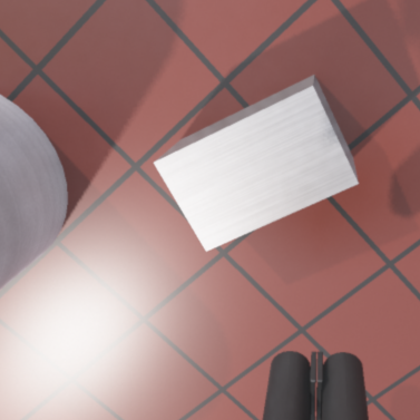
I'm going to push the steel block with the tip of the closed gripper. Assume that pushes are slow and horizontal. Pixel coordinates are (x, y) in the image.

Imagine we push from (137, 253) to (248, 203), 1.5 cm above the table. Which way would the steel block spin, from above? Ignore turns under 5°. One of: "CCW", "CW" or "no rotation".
CCW
